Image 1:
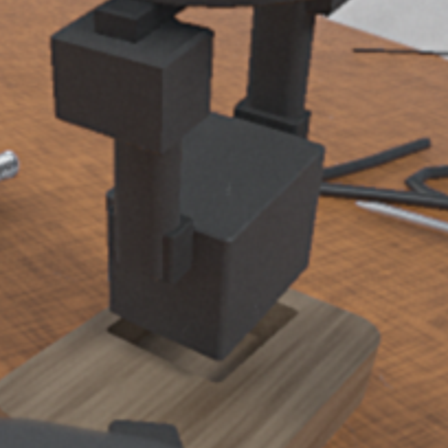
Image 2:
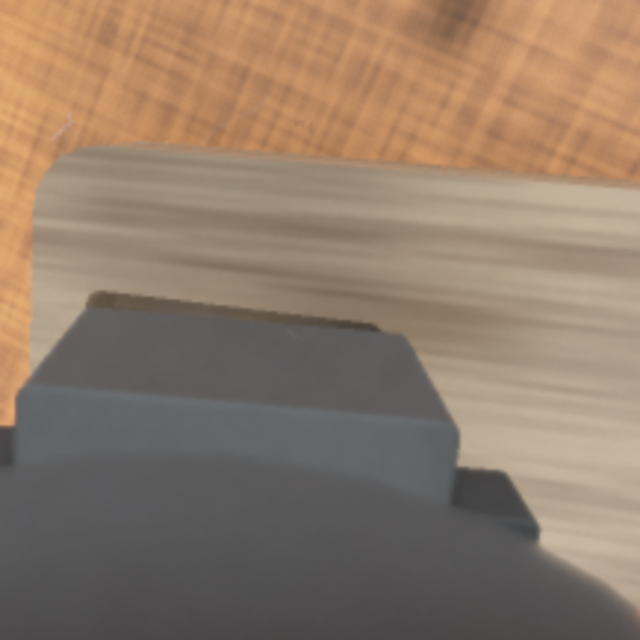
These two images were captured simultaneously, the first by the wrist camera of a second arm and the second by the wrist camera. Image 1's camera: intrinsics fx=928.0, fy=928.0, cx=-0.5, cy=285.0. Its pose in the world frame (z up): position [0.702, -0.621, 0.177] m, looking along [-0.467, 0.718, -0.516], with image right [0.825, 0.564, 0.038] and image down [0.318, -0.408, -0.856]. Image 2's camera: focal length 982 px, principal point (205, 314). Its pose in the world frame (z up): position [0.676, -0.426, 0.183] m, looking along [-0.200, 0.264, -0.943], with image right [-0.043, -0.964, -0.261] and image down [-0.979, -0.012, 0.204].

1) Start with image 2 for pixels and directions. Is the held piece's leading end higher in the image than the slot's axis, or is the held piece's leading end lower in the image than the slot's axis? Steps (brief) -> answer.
Leading end at (234, 433), slot at (222, 414)
Gap along the axis ≈ 15.1 mm
Pushed straight in, it lands at (254, 405)
Its miss has a component of 11.2 px toward the top of the picture
Scale that way ≈ 5.42 px/mm
Offset = 11.2 / 5.42 = 2.1 mm
So: Higher

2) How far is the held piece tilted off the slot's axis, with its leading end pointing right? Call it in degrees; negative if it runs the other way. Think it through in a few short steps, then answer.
Leading end at (234, 433)
10 mm back along its center line: (232, 455)
If it were straight, that would be at (219, 454)
The difference has a component of 13.2 px right
At about 6.48 px/mm, that's 13.2 / 6.48 = 2.0 mm
Its rear end leans asin(2.0 / 10) = 12° that way, so its leading end points left
So: -12

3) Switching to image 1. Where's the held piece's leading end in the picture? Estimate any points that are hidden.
(210, 288)

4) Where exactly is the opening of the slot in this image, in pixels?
(204, 320)

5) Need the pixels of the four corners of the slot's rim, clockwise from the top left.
(102, 330), (193, 267), (301, 311), (218, 385)

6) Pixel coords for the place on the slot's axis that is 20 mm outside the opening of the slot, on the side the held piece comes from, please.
(214, 264)

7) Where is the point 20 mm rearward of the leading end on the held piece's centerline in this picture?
(213, 234)

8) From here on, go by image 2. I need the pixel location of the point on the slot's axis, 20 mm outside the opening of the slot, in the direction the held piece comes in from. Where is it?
(191, 452)

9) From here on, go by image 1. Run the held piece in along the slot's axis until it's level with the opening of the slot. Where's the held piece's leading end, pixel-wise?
(202, 330)
